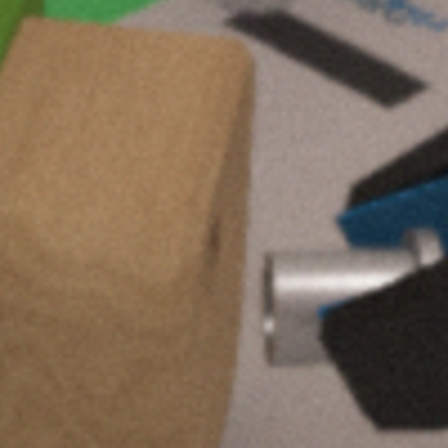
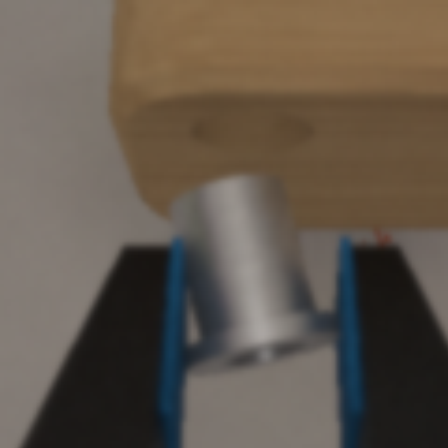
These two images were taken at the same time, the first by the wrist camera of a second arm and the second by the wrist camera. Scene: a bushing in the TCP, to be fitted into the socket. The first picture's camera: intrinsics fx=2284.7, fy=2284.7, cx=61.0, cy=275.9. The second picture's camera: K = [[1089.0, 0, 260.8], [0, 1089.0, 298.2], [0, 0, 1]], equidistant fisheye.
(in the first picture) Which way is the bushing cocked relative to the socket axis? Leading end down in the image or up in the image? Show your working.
Leading end at (268, 308)
10 mm back along its center line: (367, 306)
If it were straight, that would be at (368, 320)
The difference has a component of 13.5 px up in the image
At about 9.97 px/mm, that's 13.5 / 9.97 = 1.4 mm
Its back end leans asin(1.4 / 10) = 8° that way, so its leading end points down in the image
Answer: Down

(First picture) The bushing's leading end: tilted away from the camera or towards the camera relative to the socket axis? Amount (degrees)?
11° towards
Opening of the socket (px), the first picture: (210, 275)
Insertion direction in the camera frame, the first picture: [-0.98, -0.12, 0.16]
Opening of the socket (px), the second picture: (252, 132)
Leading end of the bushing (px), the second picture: (226, 196)
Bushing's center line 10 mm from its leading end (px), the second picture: (250, 292)
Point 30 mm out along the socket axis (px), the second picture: (251, 433)
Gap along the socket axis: 6.4 mm
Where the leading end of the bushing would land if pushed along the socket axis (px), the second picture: (227, 136)
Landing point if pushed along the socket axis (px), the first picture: (206, 300)

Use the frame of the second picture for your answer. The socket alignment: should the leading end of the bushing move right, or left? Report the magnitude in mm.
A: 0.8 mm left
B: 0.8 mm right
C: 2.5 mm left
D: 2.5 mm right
D

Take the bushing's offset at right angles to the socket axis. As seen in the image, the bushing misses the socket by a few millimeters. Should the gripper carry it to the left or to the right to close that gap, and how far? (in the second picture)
To the right, 2.5 mm
